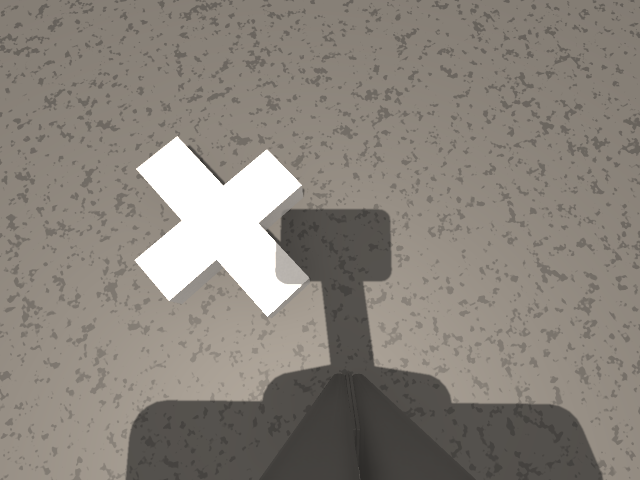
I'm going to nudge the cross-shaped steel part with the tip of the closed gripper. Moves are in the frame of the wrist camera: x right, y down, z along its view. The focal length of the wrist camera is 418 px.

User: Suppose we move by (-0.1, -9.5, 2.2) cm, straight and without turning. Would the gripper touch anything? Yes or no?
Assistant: No
